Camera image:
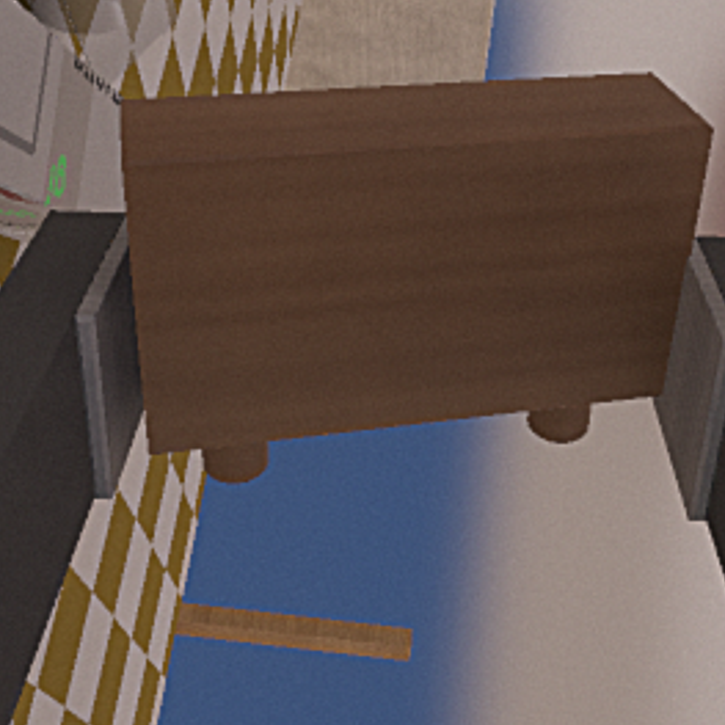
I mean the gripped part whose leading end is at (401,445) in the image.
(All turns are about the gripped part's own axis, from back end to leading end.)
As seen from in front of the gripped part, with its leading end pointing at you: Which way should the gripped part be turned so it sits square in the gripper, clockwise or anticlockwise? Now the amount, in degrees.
Anticlockwise, 14°
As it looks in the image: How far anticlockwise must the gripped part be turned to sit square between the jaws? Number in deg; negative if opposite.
-14
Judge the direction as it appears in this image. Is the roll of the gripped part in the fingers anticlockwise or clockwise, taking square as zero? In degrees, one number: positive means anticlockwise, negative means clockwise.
14
